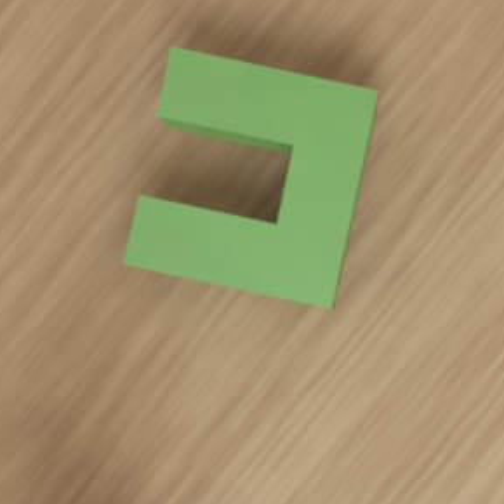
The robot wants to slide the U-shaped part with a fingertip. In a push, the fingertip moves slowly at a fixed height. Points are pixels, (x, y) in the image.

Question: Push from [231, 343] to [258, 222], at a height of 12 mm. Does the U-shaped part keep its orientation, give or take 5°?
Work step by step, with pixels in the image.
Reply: In the image, it goes mostly up.
The center of mass is at [265, 184].
The push's line passes through the center of mass.
Pushing up, through the center of mass, slides it with almost no turn.
Answer: Yes
